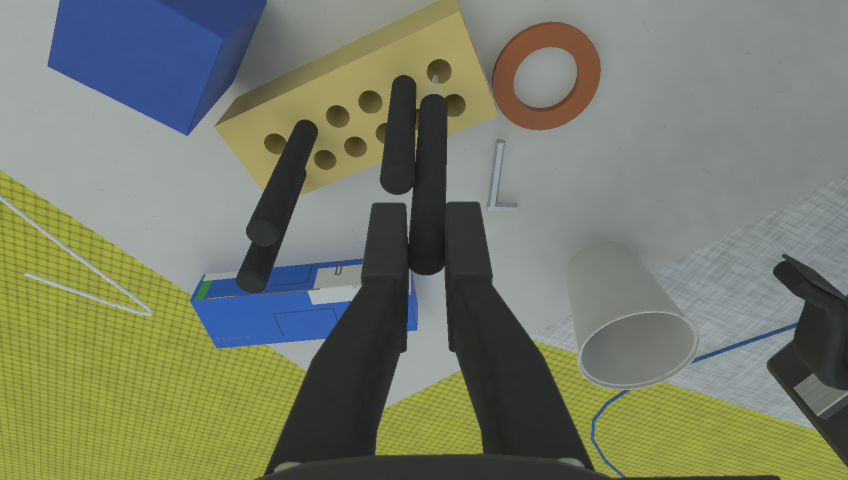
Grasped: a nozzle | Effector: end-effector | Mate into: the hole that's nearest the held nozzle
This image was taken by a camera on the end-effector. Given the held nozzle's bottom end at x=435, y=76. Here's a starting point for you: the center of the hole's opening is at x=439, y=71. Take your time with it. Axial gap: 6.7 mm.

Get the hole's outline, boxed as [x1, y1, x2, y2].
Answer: [426, 59, 451, 84]

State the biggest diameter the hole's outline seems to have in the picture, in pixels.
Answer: 25 px

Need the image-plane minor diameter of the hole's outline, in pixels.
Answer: 25 px

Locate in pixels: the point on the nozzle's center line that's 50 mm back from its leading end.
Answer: x=431, y=156

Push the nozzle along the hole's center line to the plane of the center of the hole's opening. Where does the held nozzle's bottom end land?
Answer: x=435, y=70

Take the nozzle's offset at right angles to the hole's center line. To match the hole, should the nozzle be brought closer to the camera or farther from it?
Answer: Farther

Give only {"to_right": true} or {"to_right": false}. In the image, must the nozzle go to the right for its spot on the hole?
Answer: {"to_right": true}

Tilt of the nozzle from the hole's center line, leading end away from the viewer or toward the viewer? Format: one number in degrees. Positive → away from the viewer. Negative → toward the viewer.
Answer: -11

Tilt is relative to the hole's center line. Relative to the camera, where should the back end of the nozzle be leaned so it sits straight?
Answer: Toward the camera

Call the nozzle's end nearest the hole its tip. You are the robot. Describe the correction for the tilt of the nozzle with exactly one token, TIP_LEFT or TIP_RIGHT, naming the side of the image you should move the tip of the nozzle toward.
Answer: TIP_LEFT

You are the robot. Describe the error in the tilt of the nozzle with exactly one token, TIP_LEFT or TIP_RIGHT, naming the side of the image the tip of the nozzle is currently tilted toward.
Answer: TIP_RIGHT

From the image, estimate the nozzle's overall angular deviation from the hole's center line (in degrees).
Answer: 11°
